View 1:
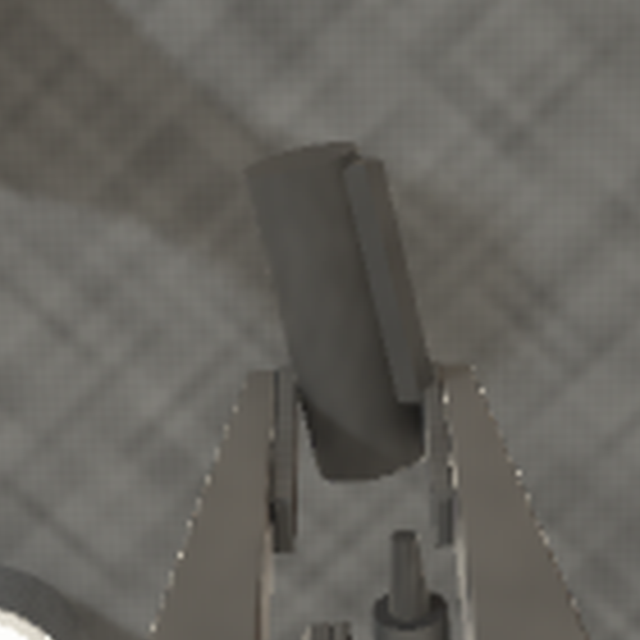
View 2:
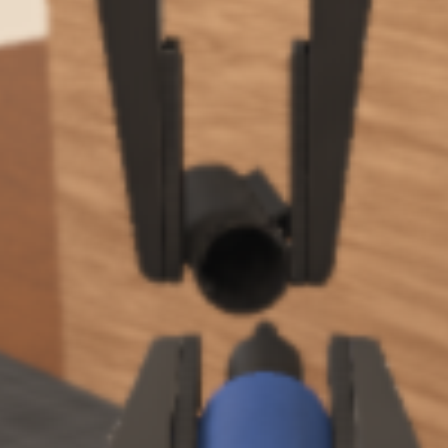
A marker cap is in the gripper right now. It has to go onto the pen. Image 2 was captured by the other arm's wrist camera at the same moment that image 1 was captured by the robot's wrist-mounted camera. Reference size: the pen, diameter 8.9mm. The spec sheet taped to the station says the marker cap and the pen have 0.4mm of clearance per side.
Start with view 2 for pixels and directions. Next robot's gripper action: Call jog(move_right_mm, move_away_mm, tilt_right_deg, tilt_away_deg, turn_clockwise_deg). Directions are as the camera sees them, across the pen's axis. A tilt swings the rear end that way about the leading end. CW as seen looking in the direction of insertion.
jog(2.5, 2.9, 9, -9, 0)

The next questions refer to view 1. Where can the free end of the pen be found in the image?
(404, 535)

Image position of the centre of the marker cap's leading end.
(374, 461)

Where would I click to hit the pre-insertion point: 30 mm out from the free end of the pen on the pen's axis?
(384, 272)

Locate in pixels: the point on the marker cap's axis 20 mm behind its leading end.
(328, 273)

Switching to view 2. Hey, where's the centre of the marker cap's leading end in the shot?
(244, 267)

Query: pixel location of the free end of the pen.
(265, 331)

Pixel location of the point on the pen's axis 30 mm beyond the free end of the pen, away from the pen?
(266, 226)

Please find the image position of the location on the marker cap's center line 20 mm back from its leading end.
(221, 227)

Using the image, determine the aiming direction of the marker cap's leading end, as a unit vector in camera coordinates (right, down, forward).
[0.15, 0.26, -0.95]

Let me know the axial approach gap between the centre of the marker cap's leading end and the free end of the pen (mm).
10.6

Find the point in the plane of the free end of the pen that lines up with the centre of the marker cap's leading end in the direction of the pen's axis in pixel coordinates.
(243, 307)

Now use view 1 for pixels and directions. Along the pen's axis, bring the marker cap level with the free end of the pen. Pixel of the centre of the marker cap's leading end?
(381, 552)

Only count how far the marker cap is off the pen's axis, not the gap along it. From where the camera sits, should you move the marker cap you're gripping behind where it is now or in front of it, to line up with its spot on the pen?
Behind
